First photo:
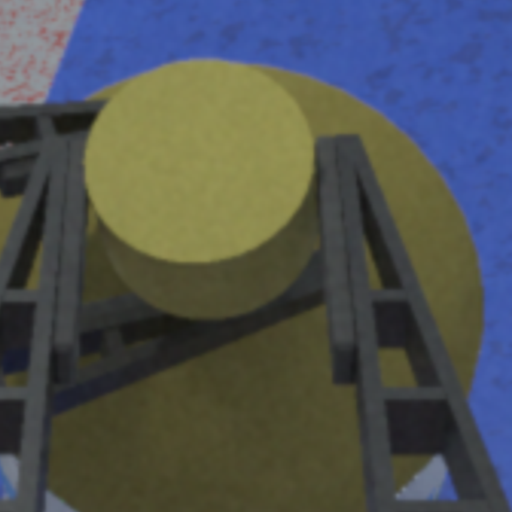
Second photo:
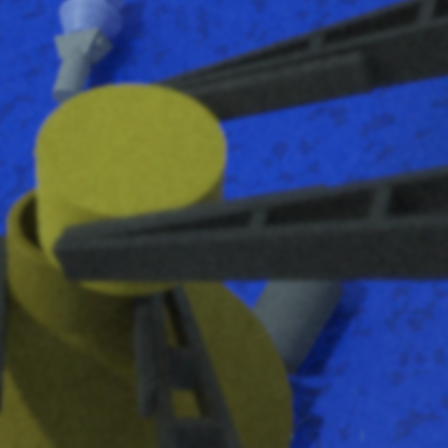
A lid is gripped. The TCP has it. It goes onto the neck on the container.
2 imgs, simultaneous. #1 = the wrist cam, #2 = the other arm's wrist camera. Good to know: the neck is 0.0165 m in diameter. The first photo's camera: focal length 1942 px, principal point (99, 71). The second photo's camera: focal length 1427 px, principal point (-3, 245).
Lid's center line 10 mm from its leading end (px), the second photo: (130, 170)
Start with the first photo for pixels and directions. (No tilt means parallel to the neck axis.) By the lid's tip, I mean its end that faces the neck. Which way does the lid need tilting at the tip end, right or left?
Left
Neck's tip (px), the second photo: (71, 220)
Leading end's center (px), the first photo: (210, 220)
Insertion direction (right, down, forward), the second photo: [0.03, 0.73, 0.68]
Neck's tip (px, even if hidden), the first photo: (222, 161)
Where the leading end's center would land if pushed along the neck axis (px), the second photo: (128, 240)
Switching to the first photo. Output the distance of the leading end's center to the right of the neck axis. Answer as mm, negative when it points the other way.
-1
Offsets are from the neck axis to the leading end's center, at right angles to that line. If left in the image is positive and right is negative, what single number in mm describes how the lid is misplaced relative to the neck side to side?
+1 mm
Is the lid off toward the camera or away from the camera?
toward the camera
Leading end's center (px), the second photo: (129, 227)
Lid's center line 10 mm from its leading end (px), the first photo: (201, 175)
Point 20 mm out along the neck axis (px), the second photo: (72, 94)
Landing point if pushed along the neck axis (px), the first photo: (210, 229)
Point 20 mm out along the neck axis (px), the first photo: (223, 65)
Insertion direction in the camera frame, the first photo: [0.05, 0.51, 0.86]
